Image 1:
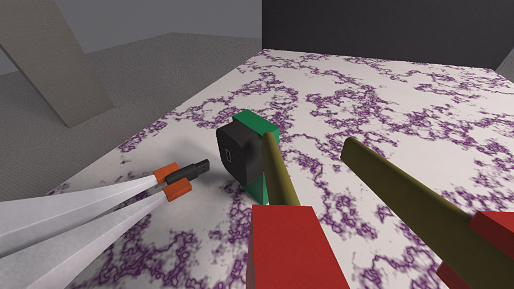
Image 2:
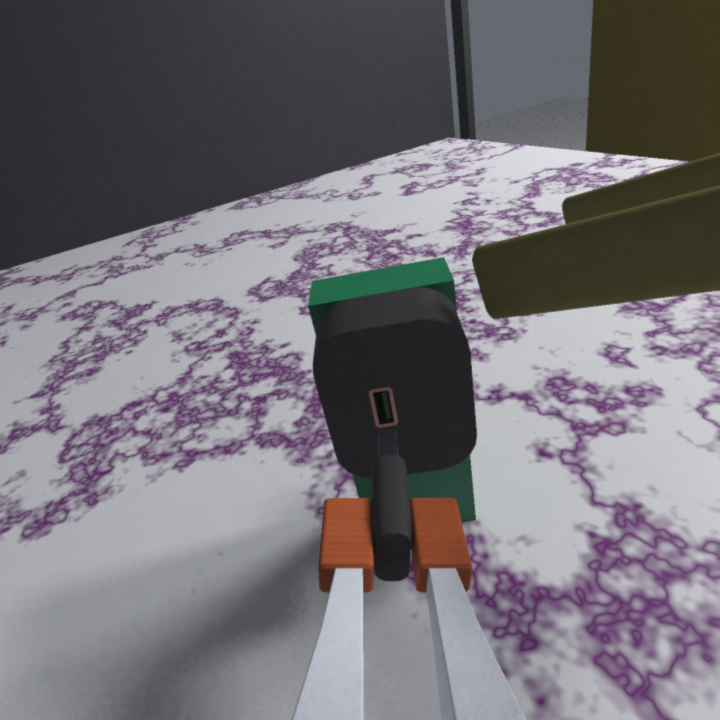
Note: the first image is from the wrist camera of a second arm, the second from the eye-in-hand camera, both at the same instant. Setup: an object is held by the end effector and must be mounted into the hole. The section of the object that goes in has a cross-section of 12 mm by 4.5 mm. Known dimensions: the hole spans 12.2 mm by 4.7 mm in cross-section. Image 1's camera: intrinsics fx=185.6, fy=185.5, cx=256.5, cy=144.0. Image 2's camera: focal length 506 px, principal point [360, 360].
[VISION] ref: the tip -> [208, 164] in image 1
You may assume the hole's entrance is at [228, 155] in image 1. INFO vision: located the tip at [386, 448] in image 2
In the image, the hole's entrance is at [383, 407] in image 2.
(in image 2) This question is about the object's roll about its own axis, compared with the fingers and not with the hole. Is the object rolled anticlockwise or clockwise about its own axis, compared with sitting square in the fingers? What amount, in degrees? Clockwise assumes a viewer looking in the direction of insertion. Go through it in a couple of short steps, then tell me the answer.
Across its tip, its midline runs from [377, 448] to [395, 448]
Square in the fingers, that would run from [377, 448] to [395, 448]
So it's rolled about 0°
Answer: 0°

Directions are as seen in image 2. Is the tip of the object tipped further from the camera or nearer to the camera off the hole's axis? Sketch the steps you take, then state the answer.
Tip at [386, 448]
30 mm back along its center line: [391, 537]
If it were straight, that would be at [395, 546]
The difference has a component of 9.3 px nearer to the camera
At about 3.2 px/mm, that's 9.3 / 3.2 = 2.9 mm
Its tail end leans asin(2.9 / 30) = 6° that way, so its tip points further from the camera
Answer: Further

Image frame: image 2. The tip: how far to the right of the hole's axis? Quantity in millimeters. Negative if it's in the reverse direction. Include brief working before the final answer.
Tip at [386, 448], hole at [383, 407]
Gap along the axis ≈ 20.9 mm
Pushed straight in, it lands at [382, 399]
Its miss has a component of 0.7 px to the left
Scale that way ≈ 3.41 px/mm
Offset = 0.7 / 3.41 = 0.2 mm
Answer: -0.2

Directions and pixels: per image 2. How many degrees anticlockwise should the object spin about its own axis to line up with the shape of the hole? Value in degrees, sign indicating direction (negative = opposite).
10
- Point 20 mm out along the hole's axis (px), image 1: [210, 166]
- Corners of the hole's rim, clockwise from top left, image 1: [226, 149], [229, 152], [230, 161], [227, 158]
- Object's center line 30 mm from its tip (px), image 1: [174, 180]
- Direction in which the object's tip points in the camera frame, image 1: [0.75, -0.36, 0.55]
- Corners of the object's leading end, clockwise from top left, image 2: [378, 428], [396, 429], [394, 467], [377, 467]
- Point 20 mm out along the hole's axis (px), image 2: [388, 454]
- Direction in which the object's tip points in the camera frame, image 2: [0.01, -0.45, 0.89]
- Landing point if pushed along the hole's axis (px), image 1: [228, 153]

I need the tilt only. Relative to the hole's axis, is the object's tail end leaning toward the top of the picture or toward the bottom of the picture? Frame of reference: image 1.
Up

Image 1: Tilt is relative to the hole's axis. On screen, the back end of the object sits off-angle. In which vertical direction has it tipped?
Up
